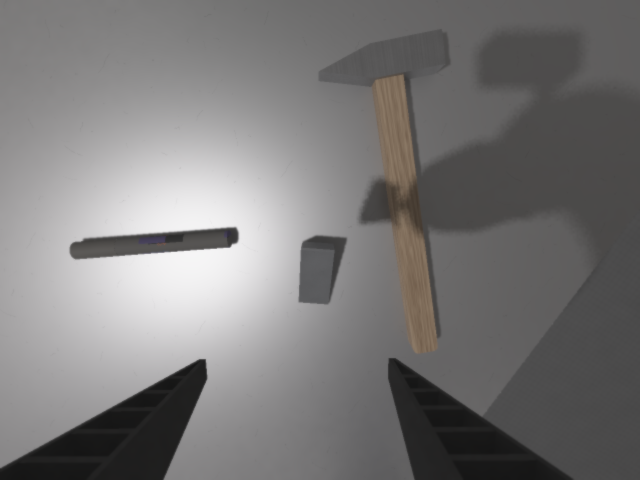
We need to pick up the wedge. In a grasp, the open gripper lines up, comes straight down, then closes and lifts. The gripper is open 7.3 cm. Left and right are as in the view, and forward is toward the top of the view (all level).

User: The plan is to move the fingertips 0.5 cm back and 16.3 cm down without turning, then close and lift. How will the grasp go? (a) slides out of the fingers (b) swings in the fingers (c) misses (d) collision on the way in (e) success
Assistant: e

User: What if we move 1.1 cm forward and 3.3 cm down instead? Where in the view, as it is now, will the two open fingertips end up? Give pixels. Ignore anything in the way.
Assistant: (228, 310) and (375, 309)

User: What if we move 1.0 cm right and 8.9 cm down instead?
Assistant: (267, 292) and (376, 291)
